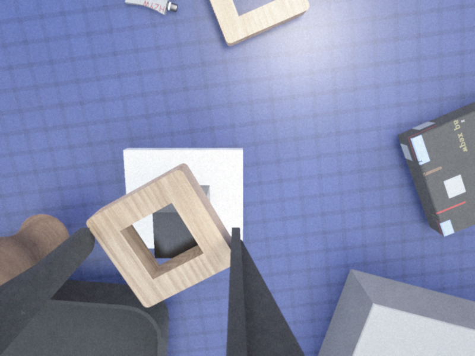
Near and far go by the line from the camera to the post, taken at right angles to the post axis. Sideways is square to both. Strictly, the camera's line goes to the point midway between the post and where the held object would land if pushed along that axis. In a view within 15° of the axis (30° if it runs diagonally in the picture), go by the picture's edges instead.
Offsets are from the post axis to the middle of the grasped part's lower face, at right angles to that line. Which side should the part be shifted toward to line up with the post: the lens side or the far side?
the far side
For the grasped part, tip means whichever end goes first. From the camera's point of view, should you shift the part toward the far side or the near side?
The far side
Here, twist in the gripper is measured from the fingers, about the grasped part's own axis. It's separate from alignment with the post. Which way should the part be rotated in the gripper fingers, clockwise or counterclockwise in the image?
Clockwise
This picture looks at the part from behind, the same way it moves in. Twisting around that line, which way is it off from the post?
Counterclockwise.
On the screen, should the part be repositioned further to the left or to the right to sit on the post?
It should be repositioned further to the right.
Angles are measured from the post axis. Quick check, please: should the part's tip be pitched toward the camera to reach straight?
No
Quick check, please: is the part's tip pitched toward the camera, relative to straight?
Yes
